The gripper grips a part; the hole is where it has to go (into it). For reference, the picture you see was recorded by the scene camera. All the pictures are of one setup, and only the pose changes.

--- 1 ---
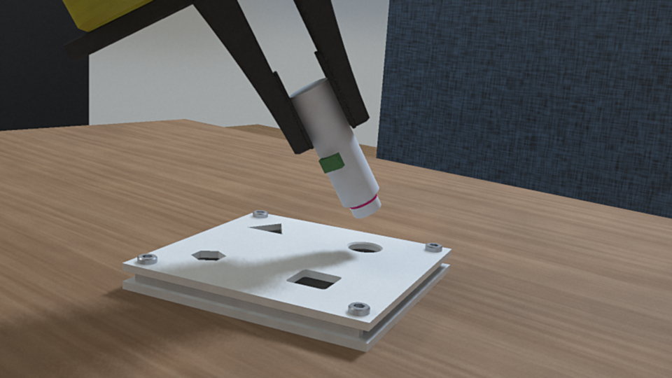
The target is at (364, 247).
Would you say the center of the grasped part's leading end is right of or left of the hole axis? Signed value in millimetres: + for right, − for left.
0.1
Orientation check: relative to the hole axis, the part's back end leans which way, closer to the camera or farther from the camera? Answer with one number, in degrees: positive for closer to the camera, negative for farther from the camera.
6
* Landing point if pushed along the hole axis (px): (364, 247)
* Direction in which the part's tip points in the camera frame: [0.43, 0.87, 0.26]

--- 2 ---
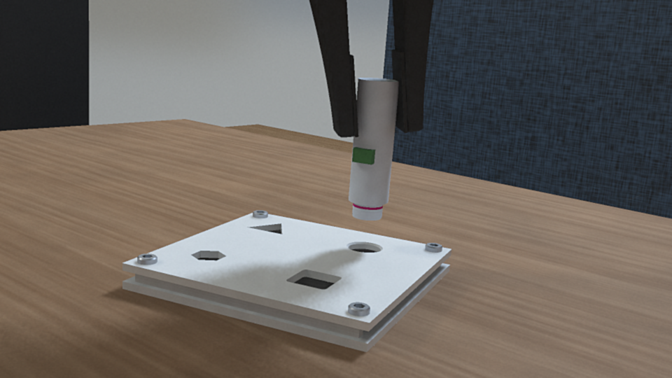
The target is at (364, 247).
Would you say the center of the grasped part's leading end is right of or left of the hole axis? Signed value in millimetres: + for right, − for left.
-0.1
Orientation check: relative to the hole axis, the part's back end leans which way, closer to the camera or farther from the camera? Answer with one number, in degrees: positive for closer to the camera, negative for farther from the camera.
0
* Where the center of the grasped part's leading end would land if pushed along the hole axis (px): (364, 246)
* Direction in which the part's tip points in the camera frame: [-0.07, 0.97, 0.21]

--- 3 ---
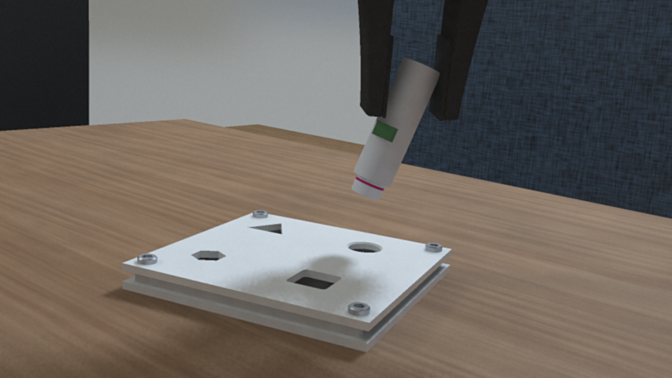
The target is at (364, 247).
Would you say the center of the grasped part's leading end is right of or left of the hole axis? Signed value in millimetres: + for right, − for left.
-1.5
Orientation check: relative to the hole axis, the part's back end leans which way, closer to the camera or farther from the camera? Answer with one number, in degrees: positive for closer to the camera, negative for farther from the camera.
-6
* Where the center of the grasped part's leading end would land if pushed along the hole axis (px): (360, 248)
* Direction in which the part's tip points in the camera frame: [-0.40, 0.91, 0.11]

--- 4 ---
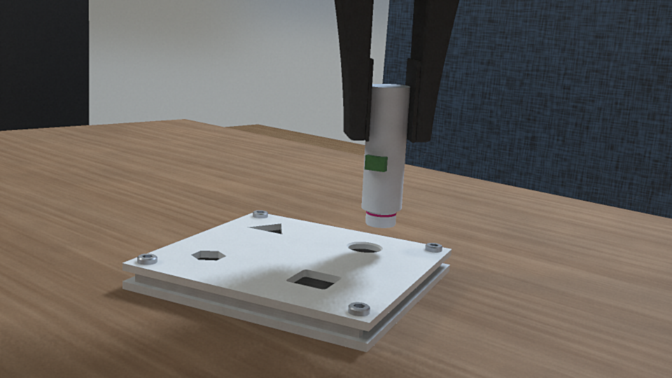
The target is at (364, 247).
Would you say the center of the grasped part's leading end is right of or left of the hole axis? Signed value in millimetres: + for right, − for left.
5.1
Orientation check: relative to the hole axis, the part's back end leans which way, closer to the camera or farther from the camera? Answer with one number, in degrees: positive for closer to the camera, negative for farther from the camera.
0
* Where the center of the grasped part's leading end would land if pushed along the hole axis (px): (378, 250)
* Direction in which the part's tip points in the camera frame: [-0.05, 0.97, 0.22]

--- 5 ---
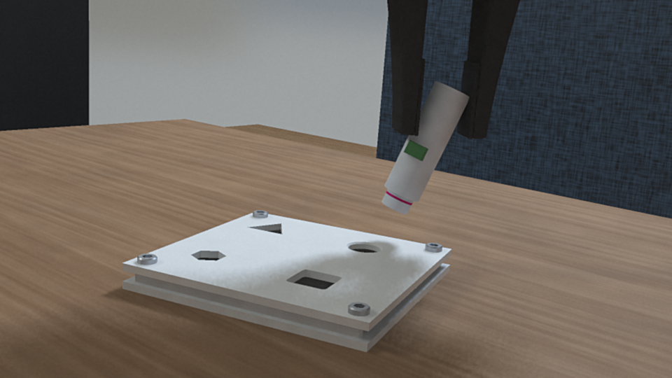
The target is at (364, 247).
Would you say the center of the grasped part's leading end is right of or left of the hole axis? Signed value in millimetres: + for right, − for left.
9.8
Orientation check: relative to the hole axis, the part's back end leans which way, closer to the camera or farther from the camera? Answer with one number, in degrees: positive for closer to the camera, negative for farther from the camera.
-6
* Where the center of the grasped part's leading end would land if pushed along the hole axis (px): (391, 238)
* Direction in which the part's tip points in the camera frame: [-0.43, 0.89, 0.14]

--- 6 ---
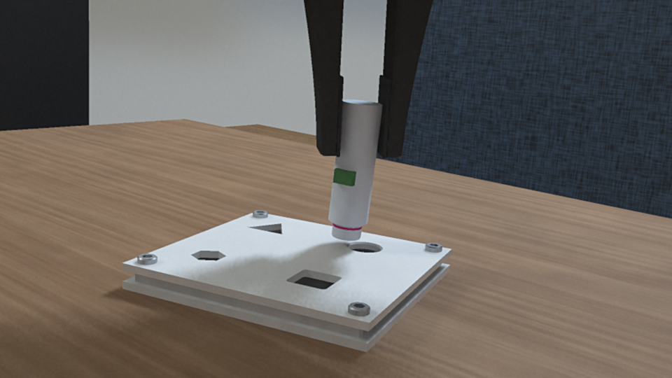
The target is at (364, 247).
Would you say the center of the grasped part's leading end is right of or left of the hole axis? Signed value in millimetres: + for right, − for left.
-7.2
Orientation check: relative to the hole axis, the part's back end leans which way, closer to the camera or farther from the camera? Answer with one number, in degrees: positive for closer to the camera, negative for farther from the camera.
0
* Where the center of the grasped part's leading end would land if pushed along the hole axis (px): (345, 244)
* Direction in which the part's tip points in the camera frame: [-0.12, 0.97, 0.21]

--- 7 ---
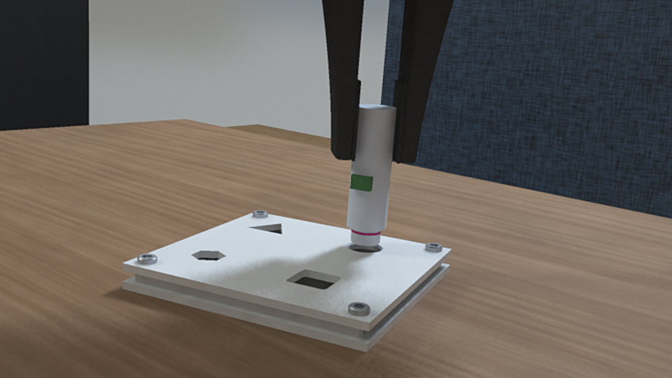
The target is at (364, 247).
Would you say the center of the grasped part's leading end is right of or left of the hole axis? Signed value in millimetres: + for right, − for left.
0.0
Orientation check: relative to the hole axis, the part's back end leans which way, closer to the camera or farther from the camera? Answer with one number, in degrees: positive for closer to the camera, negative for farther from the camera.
0
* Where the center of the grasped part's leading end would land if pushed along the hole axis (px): (364, 247)
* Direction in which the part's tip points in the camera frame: [-0.07, 0.97, 0.22]
